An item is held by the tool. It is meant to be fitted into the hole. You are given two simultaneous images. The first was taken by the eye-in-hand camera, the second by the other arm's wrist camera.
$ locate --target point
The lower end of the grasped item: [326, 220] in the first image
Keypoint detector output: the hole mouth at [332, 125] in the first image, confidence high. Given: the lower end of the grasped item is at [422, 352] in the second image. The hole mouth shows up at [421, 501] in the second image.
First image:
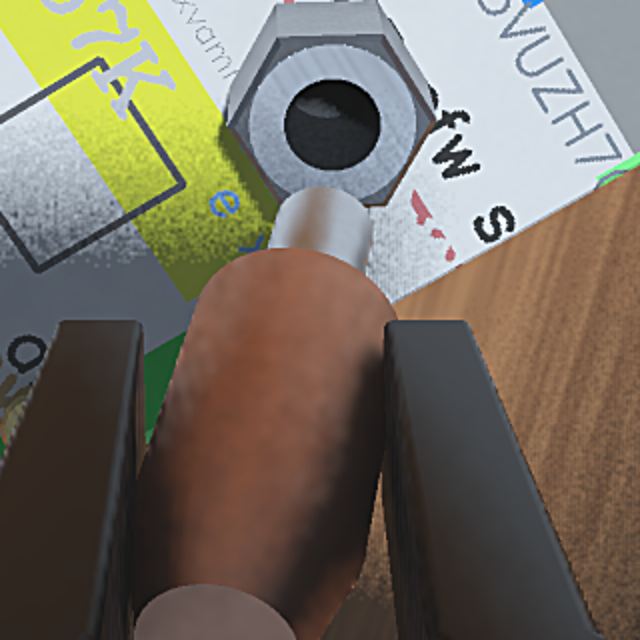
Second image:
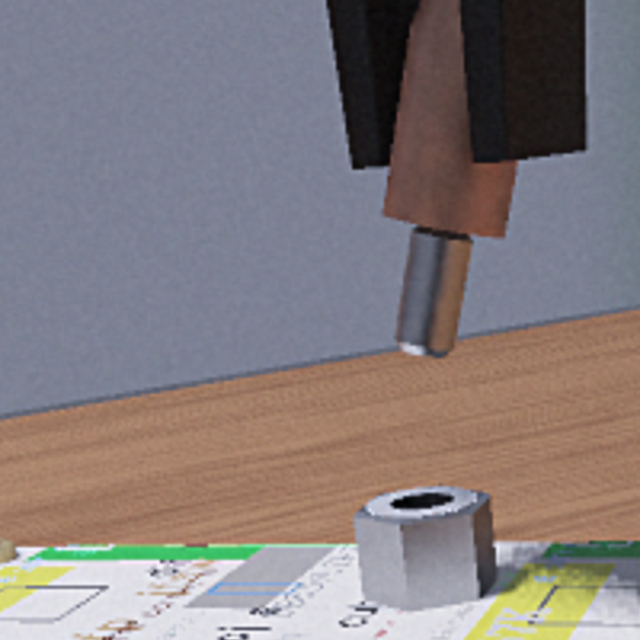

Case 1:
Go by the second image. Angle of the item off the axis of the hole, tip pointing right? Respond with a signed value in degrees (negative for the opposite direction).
-15
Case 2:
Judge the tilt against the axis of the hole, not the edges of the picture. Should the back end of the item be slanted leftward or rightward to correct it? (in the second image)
It should be slanted leftward.
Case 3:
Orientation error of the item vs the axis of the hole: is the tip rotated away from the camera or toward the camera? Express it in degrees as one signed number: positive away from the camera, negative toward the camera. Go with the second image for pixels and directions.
0
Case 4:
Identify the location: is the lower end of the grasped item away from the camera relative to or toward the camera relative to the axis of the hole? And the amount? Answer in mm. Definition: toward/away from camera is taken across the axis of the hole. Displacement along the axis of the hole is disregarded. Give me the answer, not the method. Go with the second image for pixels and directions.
away, 0.2 mm
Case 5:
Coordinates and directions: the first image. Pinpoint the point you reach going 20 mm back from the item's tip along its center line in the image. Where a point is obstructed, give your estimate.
[268, 447]
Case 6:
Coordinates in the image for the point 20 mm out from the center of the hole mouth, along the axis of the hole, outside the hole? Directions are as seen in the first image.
[345, 242]
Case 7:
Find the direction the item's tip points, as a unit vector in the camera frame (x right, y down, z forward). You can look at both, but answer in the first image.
[0.16, -0.48, 0.86]
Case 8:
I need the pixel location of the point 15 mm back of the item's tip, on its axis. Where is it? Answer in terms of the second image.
[451, 178]
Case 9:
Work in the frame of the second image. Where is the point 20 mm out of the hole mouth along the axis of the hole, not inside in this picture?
[398, 279]
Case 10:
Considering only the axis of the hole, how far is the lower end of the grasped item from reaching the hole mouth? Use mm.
13.4 mm
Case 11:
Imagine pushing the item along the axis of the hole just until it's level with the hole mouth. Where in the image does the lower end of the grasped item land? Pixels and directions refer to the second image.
[437, 499]
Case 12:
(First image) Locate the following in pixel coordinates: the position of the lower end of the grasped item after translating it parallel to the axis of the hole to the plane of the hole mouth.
[320, 144]
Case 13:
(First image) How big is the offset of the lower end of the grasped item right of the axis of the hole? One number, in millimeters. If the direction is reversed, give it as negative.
-0.9
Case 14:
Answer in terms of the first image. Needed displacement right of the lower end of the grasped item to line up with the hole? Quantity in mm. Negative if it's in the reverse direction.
+0.9
